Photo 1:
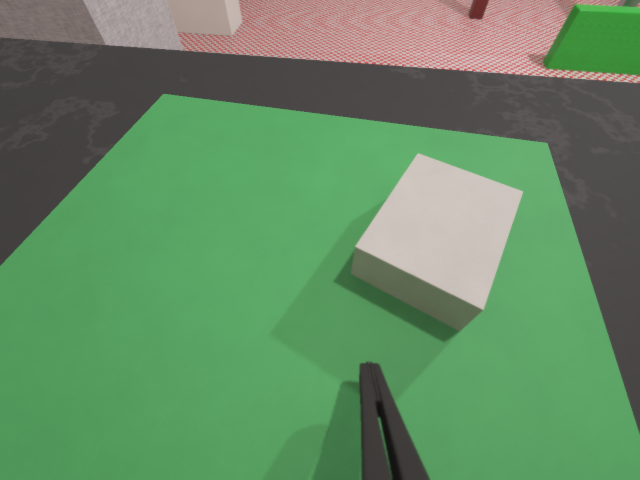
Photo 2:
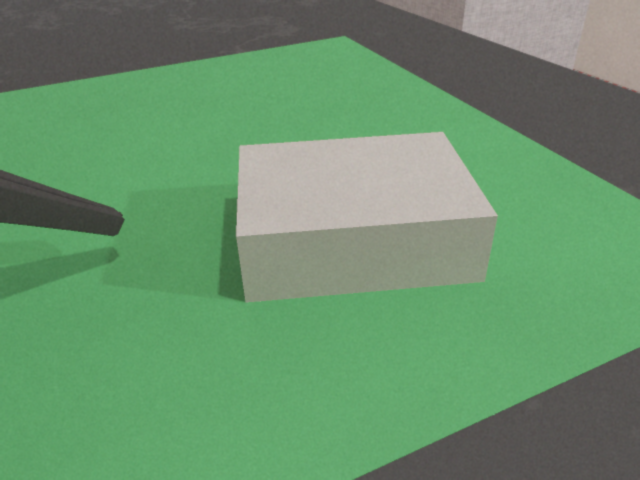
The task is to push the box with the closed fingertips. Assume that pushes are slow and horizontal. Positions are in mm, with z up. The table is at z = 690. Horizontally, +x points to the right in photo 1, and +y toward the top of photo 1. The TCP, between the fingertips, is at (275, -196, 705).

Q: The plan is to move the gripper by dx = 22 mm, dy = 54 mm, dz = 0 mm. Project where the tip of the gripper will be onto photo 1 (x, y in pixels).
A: (401, 256)

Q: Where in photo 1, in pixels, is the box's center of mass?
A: (436, 232)

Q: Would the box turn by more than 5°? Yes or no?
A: Yes

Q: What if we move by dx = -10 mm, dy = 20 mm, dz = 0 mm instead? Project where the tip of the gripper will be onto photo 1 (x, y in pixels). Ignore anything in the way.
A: (342, 320)

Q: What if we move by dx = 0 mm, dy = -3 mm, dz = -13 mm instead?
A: (365, 384)

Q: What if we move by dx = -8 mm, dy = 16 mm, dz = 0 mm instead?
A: (346, 330)
